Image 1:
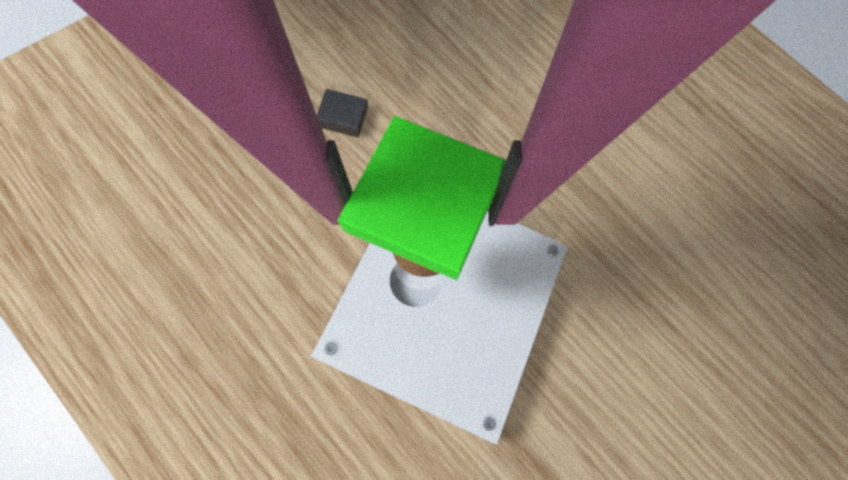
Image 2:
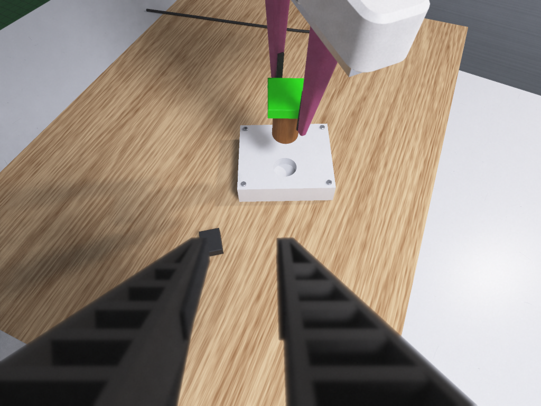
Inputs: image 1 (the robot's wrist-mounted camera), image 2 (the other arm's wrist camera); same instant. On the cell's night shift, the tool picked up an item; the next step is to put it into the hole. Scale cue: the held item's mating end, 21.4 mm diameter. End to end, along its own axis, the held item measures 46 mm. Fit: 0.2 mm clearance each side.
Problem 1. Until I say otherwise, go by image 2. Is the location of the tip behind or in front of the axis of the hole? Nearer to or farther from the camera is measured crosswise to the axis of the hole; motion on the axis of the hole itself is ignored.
in front

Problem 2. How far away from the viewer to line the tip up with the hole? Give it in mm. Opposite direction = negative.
1.5

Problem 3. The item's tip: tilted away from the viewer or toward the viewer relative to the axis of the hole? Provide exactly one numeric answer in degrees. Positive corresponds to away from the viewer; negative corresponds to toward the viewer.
5

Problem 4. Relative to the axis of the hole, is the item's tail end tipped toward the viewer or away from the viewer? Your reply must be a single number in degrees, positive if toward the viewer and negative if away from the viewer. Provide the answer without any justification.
5
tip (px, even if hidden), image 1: [424, 246]
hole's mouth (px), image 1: [415, 281]
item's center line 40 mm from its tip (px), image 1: [425, 198]
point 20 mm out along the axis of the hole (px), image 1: [420, 269]
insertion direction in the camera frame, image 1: [-0.11, 0.31, 0.95]
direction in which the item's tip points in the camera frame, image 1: [0.00, 0.30, 0.95]
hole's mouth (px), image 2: [284, 167]
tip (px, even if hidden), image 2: [284, 134]
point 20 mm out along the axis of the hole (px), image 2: [285, 152]
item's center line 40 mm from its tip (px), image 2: [288, 99]
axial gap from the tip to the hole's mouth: 44.7 mm
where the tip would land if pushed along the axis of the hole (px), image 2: [284, 168]
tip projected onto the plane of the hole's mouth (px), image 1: [413, 277]
